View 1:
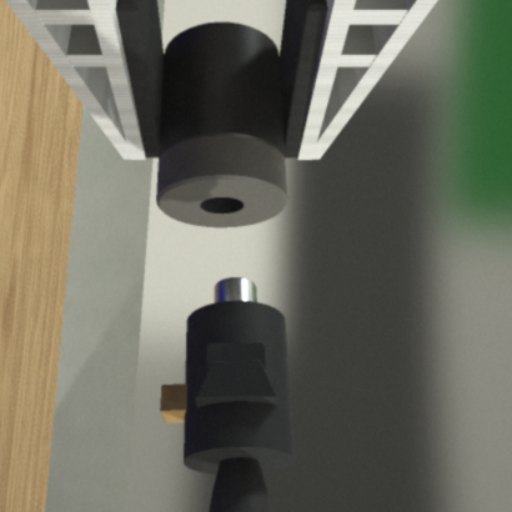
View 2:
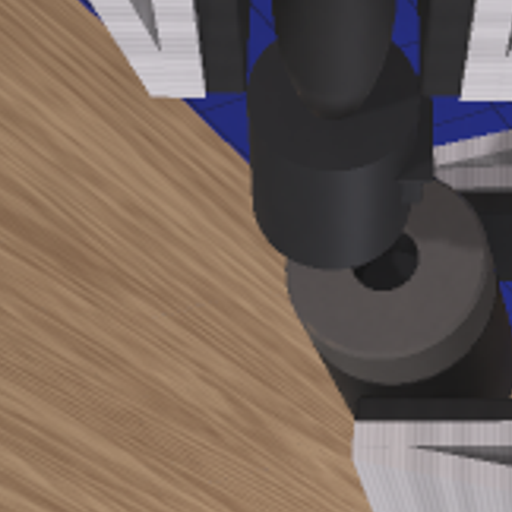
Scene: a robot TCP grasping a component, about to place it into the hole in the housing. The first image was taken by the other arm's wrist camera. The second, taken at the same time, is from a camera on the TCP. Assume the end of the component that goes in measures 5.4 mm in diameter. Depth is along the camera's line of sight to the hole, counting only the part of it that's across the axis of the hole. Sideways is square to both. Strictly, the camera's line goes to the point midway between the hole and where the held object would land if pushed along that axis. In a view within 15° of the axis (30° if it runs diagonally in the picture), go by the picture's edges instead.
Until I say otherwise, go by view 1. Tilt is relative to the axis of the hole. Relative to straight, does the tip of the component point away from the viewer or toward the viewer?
away

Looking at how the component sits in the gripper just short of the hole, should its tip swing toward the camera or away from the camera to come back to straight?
Its tip should swing 12.0° toward the camera.

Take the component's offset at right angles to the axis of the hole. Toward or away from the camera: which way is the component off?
Away from the camera

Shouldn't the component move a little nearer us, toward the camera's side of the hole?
Yes
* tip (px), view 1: [235, 286]
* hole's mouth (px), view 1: [222, 205]
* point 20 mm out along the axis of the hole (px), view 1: [222, 367]
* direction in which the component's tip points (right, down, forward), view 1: [-0.01, -0.75, 0.67]
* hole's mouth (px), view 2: [384, 258]
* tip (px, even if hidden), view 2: [331, 224]
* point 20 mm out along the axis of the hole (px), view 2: [336, 142]
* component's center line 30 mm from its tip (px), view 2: [334, 11]
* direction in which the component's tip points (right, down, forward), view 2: [-0.01, 0.56, 0.83]
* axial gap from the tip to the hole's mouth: 10.0 mm
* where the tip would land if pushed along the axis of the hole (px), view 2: [355, 277]
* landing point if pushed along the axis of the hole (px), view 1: [234, 212]
